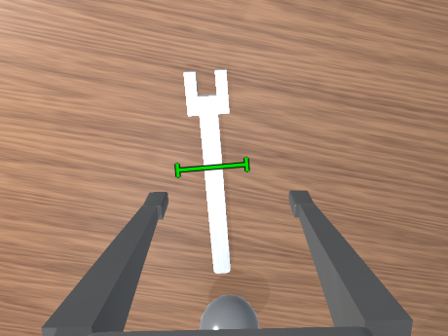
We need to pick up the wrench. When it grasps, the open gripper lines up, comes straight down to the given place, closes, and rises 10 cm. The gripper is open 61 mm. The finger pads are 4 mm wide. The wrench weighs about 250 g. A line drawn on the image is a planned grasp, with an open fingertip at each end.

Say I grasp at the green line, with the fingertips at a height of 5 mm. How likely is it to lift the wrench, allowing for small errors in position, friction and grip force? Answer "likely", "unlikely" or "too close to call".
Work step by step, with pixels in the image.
Open fingertips: (177, 170) and (246, 164)
Way in: clear.
The fingers overlap it by 5 mm from their tips.
Width at the pads: 15 mm
Once gripped, the pads press on it head-on.
Weight: about 250 g
Center of mass: (213, 168), 1 mm horizontally from the middle of where it's gripped
The pads can hold that.
Answer: likely
